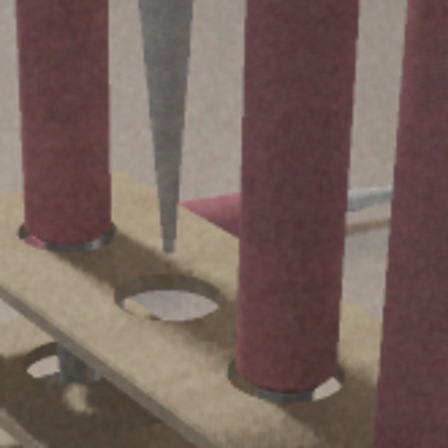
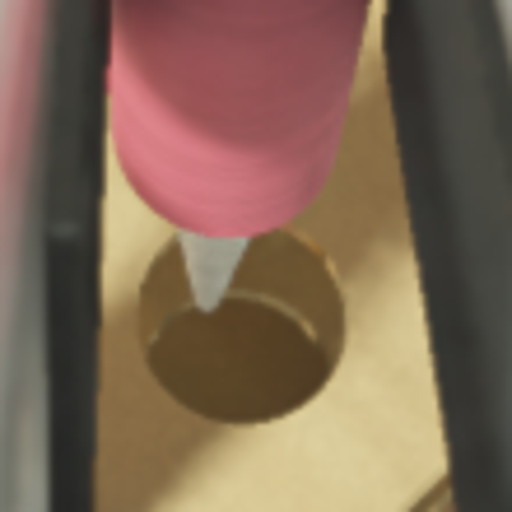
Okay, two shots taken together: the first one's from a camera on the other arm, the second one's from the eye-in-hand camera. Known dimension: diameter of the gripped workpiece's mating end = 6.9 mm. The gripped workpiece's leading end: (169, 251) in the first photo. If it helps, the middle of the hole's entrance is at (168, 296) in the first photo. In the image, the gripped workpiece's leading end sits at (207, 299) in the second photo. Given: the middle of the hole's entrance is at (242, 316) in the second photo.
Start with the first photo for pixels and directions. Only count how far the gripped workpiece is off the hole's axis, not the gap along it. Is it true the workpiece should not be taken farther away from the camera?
Yes
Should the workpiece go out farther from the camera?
No
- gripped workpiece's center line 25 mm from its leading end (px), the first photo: (166, 50)
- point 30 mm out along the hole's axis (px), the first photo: (169, 56)
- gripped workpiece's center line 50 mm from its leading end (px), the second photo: (234, 34)
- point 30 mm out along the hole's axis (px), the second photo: (256, 175)
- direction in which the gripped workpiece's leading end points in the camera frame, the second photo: [0.00, 0.48, 0.88]
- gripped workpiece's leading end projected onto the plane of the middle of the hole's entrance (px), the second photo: (206, 320)
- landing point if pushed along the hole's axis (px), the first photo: (169, 288)
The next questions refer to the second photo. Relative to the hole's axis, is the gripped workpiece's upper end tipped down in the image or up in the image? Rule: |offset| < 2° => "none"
none
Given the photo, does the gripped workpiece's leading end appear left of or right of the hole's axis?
left
